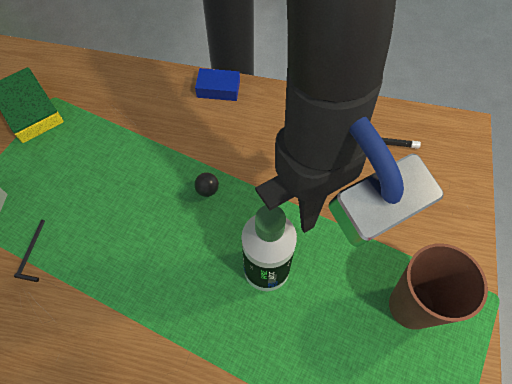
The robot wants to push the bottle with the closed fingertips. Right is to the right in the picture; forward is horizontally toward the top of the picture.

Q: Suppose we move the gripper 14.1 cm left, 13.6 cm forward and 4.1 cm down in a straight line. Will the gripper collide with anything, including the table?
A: No
